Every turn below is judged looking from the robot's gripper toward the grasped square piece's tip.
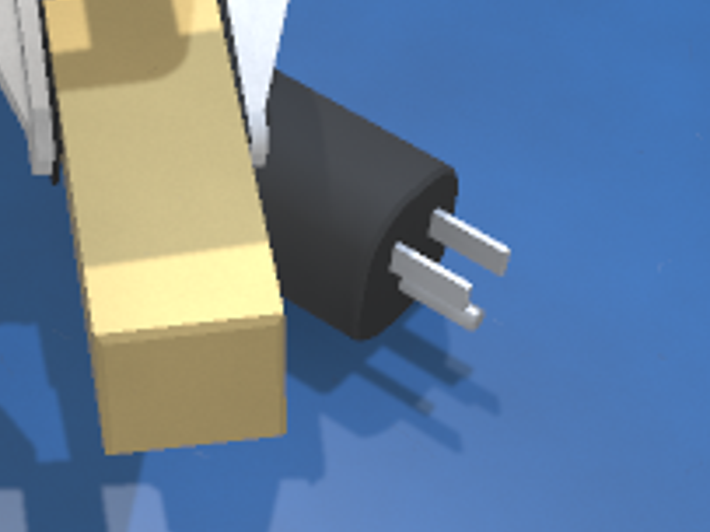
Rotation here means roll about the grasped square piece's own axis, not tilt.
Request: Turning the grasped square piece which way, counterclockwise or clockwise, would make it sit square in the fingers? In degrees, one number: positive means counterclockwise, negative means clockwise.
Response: 7
